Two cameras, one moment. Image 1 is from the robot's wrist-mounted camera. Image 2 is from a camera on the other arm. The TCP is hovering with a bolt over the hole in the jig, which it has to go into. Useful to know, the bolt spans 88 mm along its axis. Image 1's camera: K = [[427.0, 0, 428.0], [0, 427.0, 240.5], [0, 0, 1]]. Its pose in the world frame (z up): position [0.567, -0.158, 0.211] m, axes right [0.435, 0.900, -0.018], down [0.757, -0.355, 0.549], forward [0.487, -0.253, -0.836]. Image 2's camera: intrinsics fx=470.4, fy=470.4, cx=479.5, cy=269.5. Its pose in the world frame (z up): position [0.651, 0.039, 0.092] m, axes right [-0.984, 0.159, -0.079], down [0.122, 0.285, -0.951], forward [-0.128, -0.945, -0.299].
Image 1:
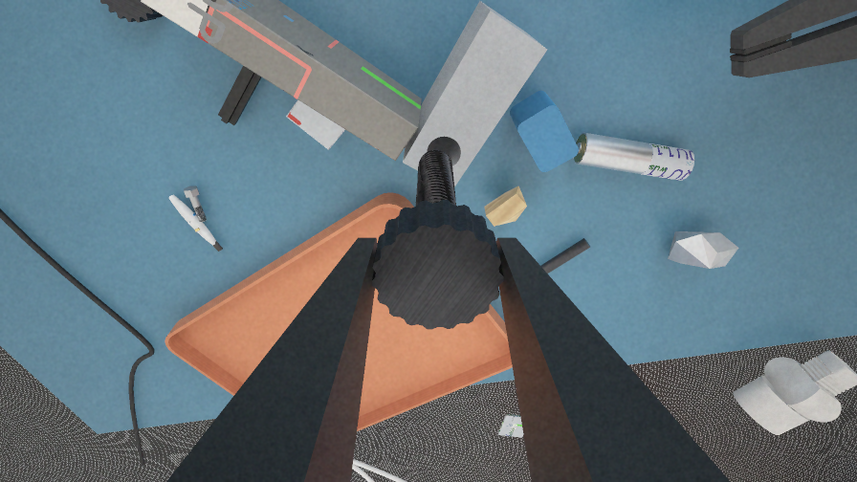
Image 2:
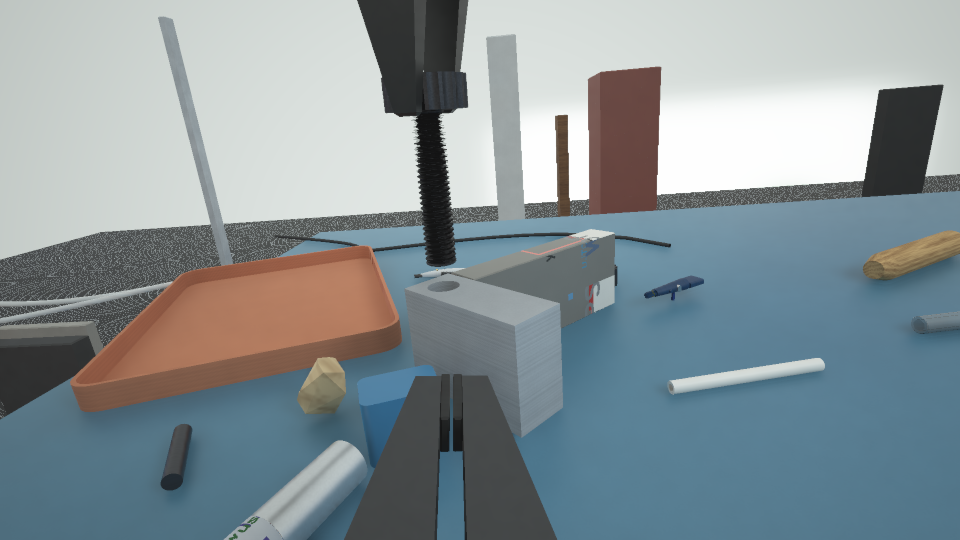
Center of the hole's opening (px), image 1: (443, 152)
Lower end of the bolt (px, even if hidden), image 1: (435, 165)
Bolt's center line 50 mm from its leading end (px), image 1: (436, 217)
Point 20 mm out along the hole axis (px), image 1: (444, 169)
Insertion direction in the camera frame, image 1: [0.02, -0.55, 0.84]
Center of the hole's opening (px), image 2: (443, 286)
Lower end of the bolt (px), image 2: (441, 262)
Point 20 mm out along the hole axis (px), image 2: (439, 248)
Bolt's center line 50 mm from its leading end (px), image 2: (431, 162)
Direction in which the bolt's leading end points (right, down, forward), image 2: [0.06, 0.95, 0.32]
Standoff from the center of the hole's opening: 11.4 mm
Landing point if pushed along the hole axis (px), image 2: (443, 283)
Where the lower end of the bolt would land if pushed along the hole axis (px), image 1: (435, 155)
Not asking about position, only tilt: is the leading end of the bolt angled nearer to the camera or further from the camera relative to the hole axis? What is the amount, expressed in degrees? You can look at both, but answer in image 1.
Further, 1°
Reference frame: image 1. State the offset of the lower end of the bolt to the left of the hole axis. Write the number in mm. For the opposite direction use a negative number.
4.1
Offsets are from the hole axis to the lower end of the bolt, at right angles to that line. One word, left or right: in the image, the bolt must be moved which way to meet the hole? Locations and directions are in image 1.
right
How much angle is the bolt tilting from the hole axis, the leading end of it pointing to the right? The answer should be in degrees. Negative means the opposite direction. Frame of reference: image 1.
-1
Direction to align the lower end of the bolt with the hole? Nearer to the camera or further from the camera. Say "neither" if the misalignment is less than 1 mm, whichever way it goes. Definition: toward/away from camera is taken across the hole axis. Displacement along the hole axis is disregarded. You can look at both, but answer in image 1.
Nearer
